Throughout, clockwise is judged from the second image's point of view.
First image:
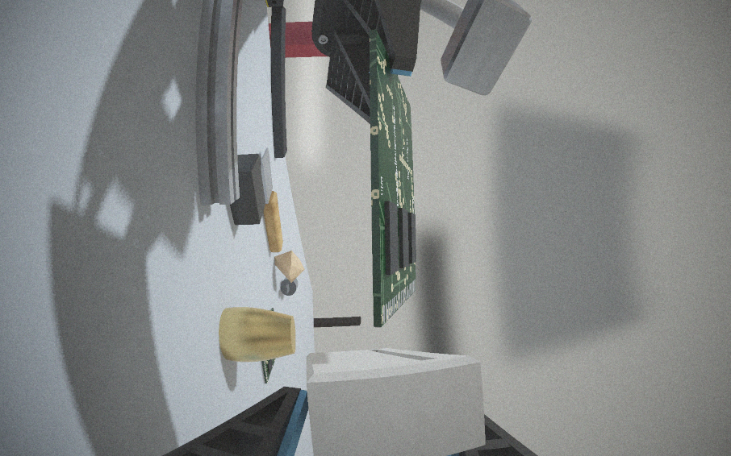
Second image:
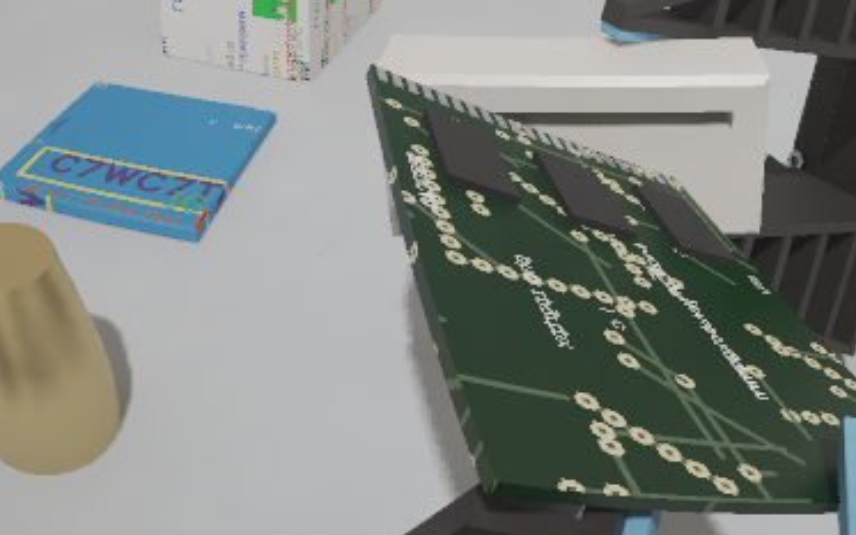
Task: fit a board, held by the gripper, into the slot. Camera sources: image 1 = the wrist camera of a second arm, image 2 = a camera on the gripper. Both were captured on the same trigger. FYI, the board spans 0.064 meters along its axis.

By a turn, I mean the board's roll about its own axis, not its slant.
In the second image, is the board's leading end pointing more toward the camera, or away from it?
Away
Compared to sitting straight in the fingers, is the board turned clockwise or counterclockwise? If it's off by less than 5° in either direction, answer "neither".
Clockwise
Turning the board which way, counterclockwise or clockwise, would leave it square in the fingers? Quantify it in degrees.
Counterclockwise, 29°
